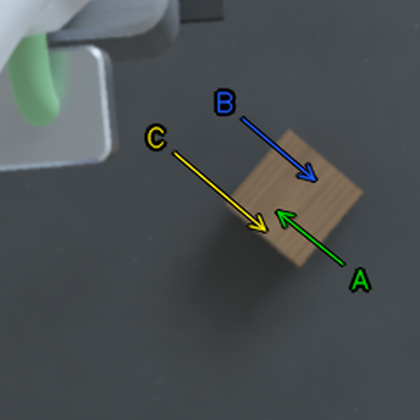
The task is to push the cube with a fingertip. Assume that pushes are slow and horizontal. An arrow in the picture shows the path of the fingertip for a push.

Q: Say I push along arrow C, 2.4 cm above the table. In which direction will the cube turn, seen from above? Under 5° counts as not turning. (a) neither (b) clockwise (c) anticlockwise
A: c
